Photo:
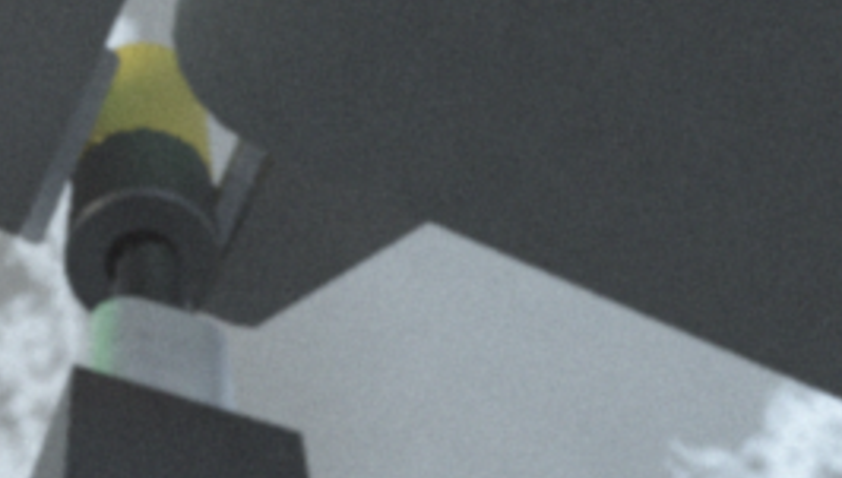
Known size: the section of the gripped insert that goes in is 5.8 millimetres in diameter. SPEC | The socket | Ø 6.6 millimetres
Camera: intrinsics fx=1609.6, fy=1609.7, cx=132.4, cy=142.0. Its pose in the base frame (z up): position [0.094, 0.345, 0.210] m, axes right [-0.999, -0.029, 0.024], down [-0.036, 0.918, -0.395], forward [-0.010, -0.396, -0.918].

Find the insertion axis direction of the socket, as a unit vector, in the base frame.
[0.00, -0.71, -0.71]

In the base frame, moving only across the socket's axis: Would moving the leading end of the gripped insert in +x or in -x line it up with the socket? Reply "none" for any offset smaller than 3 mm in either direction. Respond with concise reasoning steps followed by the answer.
Move right ≈ -0.7 mm, along [-1.00, -0.03, 0.03]
Move away from the camera ≈ 2.3 mm, along [-0.05, 0.71, -0.70]
x: -0.7 × -1.0 + 2.3 × -0.05 = 0.6 mm
Answer: none

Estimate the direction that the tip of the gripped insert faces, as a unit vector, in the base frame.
[0.00, -0.71, -0.71]

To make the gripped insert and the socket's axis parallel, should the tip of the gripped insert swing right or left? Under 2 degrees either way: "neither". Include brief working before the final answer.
Tip at [151, 274]
20 mm back along its center line: [153, 402]
If it were straight, that would be at [153, 402]
The difference has a component of 0.0 px right
At about 14.43 px/mm, that's 0.0 / 14.43 = 0.0 mm
Its tail end leans asin(0.0 / 20) = 0° that way
Answer: neither

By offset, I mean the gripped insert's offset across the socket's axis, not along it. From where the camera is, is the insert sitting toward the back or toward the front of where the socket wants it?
front

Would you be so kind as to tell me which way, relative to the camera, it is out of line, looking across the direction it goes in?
Toward the camera

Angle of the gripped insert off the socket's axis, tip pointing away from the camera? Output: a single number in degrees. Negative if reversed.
0
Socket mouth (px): [142, 263]
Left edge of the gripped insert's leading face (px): [115, 274]
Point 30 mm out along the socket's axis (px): [143, 457]
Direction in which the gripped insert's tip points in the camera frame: [0.00, -0.37, 0.93]
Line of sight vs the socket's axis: 26 degrees
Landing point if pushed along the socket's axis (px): [150, 239]
